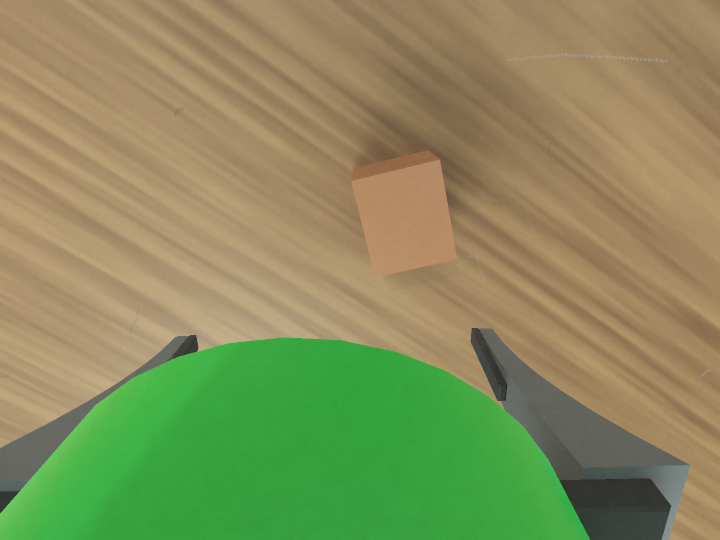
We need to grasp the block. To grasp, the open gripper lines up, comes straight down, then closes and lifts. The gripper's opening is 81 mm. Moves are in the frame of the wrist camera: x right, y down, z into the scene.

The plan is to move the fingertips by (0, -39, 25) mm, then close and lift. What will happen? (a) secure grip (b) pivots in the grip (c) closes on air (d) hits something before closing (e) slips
a
